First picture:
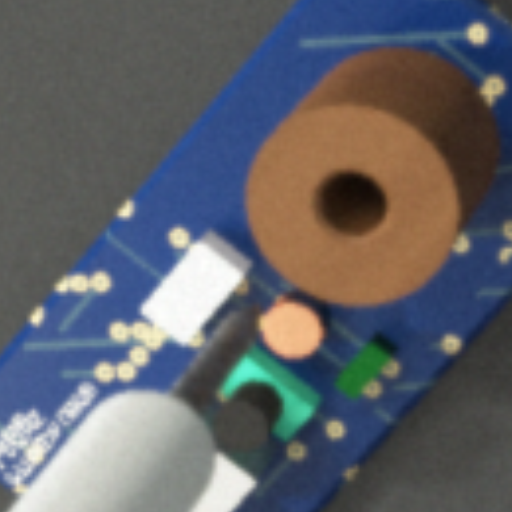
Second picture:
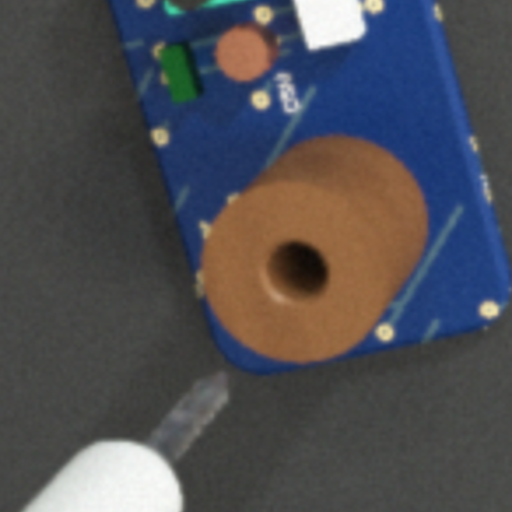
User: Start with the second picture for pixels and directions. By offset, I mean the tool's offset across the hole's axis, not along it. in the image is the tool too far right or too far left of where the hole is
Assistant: too far right
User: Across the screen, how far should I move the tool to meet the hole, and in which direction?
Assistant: 1.2 mm to the left
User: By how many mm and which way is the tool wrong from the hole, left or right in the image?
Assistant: 1.2 mm right
